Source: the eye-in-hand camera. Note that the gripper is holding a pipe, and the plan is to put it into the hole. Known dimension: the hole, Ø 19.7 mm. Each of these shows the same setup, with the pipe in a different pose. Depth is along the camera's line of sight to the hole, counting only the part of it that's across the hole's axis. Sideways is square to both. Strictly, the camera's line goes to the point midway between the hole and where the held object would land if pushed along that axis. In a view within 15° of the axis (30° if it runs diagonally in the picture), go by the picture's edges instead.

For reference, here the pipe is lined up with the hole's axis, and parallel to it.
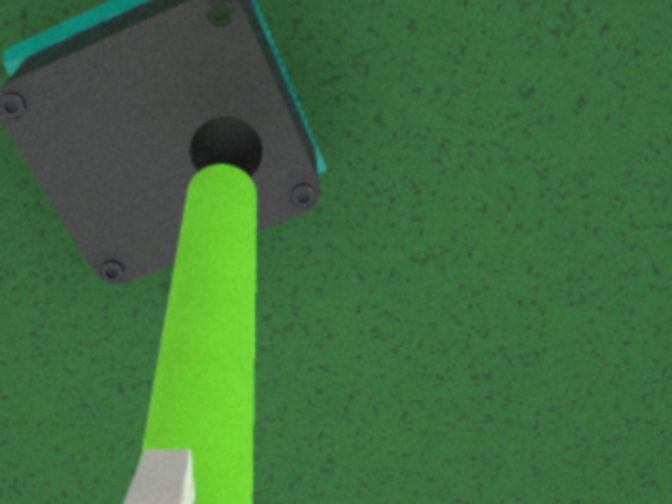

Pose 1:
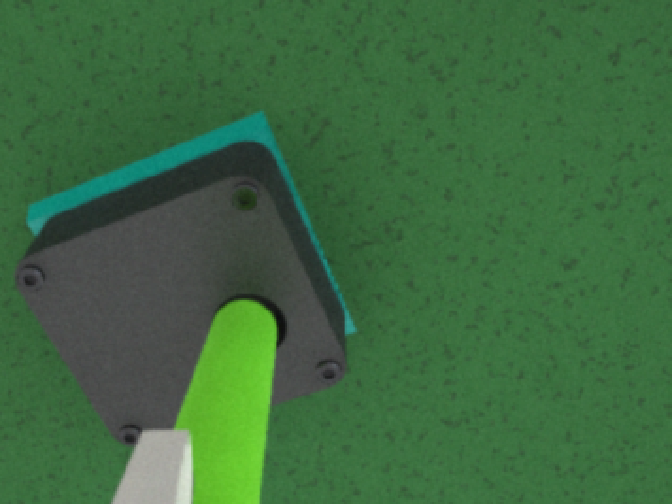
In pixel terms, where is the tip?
x=244, y=331
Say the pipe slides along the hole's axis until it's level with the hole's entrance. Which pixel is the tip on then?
x=244, y=326

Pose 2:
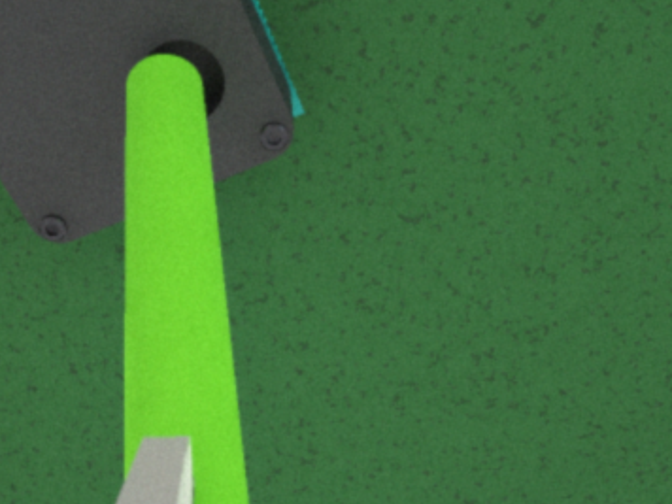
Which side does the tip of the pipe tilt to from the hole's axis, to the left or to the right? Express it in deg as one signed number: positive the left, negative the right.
10
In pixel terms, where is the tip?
x=164, y=88
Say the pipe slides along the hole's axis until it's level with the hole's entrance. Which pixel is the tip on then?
x=167, y=79

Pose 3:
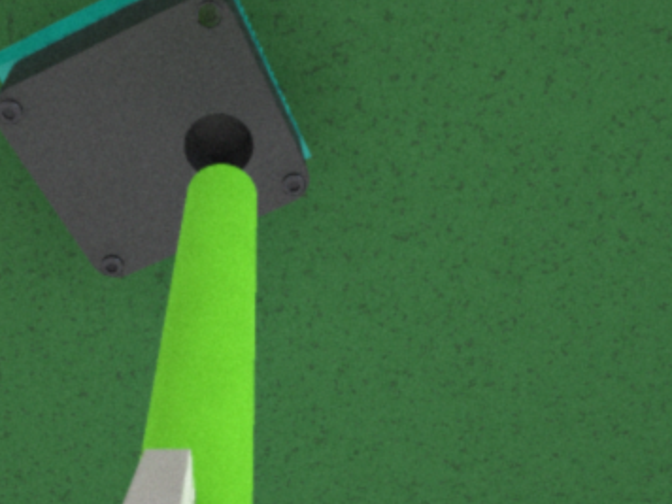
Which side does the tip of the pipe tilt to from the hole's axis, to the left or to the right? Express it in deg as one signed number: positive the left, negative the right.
-4
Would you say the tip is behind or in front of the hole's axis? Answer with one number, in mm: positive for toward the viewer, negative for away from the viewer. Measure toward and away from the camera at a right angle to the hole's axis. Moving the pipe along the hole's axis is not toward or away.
3.9
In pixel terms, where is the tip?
x=222, y=196
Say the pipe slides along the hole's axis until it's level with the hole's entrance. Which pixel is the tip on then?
x=217, y=133

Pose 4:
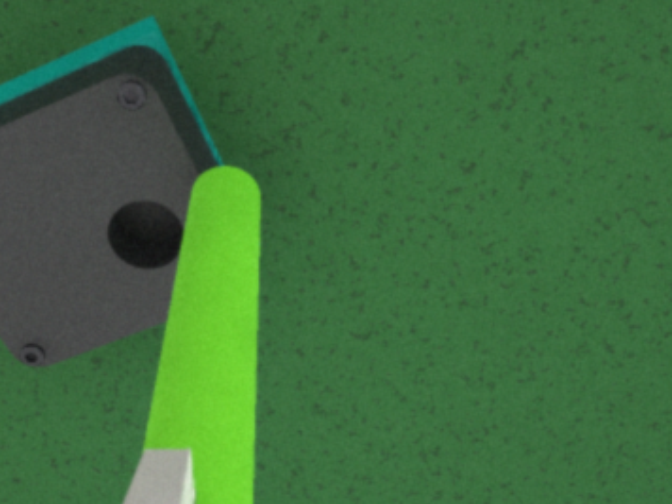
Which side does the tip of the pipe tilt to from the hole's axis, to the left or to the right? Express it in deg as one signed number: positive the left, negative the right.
-1
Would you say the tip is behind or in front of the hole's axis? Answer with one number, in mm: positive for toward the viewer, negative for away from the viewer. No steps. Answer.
17.2
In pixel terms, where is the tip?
x=225, y=198
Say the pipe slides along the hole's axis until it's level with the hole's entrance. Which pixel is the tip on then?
x=226, y=187

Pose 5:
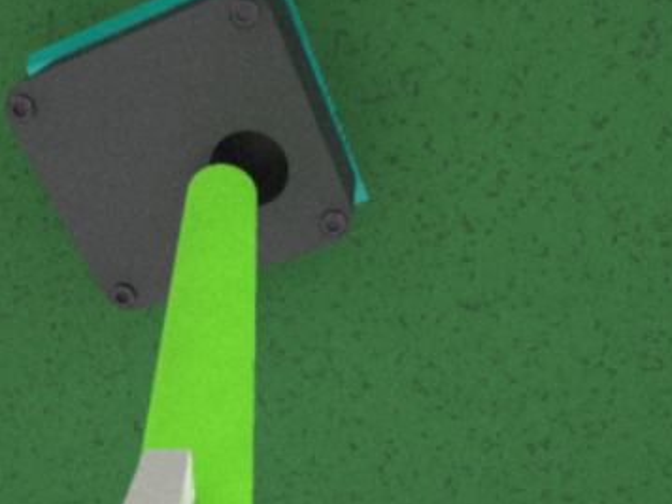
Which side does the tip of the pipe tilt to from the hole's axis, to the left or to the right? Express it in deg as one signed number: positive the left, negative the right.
8
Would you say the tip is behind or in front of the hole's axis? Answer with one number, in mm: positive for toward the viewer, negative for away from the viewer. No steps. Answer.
-7.3
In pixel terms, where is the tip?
x=222, y=196
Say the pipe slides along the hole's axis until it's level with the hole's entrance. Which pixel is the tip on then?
x=225, y=189

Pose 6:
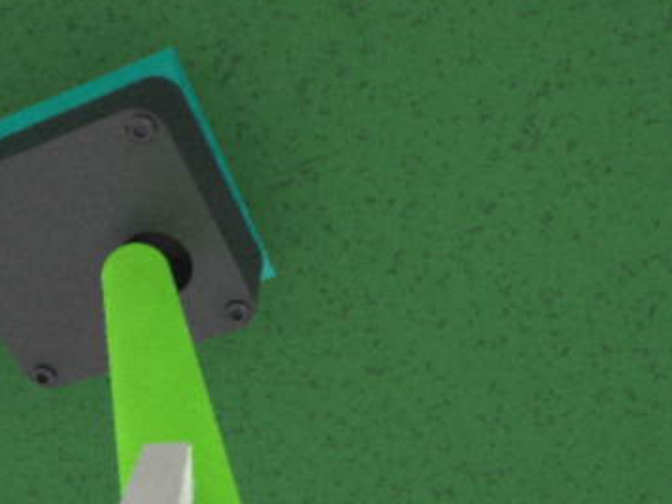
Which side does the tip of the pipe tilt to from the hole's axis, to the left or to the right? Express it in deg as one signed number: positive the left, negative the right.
11
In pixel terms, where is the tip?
x=136, y=275
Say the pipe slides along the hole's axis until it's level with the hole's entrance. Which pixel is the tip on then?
x=142, y=261

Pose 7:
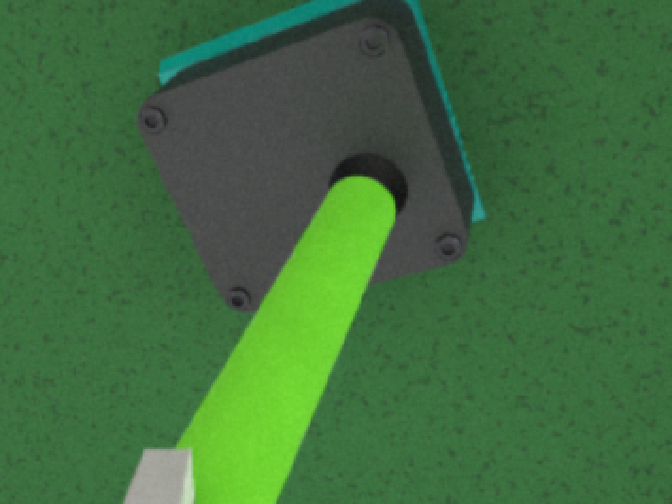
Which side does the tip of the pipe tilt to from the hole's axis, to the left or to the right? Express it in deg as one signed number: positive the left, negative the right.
-2
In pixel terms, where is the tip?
x=360, y=209
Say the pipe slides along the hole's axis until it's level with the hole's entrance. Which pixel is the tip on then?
x=367, y=190
